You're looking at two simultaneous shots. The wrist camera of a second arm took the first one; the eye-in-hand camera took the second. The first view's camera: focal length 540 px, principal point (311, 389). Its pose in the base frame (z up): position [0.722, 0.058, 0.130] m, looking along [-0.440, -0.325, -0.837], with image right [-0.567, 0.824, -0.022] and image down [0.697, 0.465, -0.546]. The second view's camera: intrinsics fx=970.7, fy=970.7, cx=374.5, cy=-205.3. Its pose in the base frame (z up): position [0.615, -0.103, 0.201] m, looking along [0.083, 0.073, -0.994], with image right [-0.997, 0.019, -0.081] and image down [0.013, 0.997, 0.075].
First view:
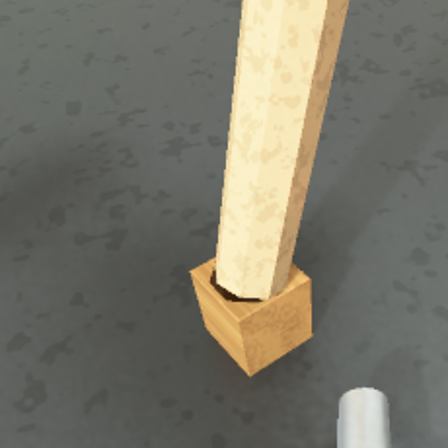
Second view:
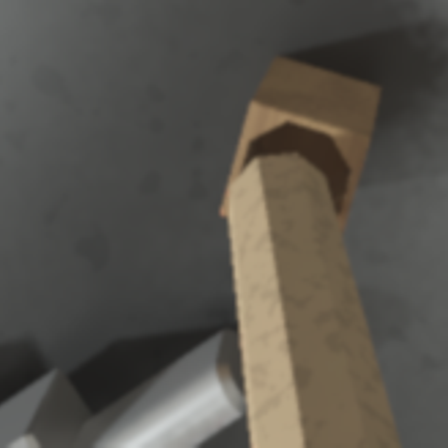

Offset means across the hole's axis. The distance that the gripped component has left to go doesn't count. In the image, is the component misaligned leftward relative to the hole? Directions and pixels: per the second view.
Yes
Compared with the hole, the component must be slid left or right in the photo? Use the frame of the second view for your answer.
Right
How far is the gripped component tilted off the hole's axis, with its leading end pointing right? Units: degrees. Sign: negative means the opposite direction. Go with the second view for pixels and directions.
-17
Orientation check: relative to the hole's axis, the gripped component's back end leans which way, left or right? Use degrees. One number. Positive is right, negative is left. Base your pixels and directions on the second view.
17
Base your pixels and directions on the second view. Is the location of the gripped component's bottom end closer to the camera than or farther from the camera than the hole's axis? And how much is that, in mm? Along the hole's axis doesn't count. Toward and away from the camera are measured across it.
3.8 mm farther
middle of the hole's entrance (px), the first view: (249, 273)
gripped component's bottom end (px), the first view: (250, 276)
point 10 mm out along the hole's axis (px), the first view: (244, 245)
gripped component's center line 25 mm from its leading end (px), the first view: (264, 187)
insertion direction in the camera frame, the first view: [0.02, 0.55, 0.84]
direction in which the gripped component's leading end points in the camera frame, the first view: [-0.21, 0.67, 0.71]
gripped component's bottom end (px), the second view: (277, 199)
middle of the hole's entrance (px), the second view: (294, 177)
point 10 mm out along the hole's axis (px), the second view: (285, 203)
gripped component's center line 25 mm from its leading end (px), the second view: (294, 286)
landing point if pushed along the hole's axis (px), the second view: (280, 192)
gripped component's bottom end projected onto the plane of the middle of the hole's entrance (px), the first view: (251, 284)
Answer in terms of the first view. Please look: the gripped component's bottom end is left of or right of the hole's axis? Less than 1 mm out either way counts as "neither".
neither
